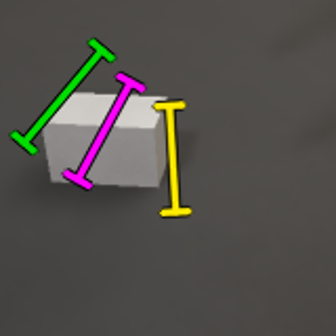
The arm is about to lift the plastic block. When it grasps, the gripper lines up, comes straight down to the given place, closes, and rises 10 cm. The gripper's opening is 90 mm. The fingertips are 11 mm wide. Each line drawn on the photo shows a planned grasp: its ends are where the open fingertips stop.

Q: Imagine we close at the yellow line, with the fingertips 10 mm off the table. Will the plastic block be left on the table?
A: Yes
